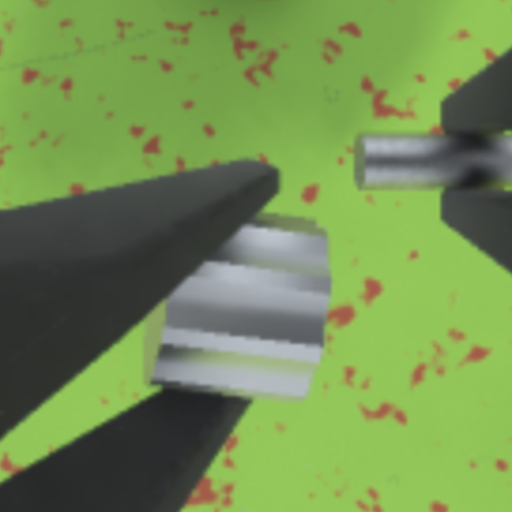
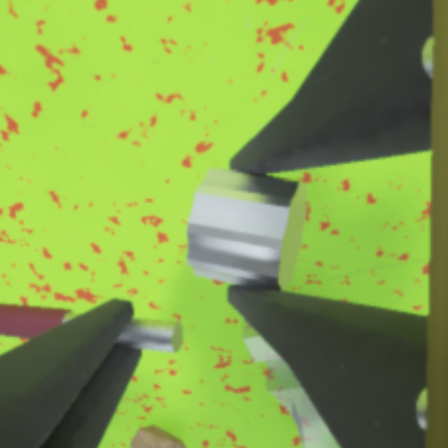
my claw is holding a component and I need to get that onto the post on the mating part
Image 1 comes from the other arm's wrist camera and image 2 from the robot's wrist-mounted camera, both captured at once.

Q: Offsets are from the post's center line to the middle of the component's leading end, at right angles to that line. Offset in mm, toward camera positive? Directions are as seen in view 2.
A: -5.9 mm

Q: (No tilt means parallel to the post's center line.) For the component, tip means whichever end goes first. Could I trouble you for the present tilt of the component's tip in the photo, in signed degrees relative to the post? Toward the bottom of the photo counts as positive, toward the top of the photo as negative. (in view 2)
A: -9°

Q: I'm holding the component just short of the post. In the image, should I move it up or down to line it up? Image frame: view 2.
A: down

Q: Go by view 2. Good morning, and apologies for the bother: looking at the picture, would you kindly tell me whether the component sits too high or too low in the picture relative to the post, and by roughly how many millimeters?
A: Too high, by 28.1 mm

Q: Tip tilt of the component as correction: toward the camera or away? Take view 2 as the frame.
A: As correction, the tip should be tilted 3° away from the camera.

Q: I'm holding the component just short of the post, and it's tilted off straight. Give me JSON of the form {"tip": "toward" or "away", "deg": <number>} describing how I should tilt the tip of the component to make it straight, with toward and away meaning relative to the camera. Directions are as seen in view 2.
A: {"tip": "away", "deg": 3}

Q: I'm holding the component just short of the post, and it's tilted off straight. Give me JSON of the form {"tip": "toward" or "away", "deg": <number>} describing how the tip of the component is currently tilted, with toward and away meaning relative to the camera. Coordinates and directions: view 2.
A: {"tip": "toward", "deg": 3}
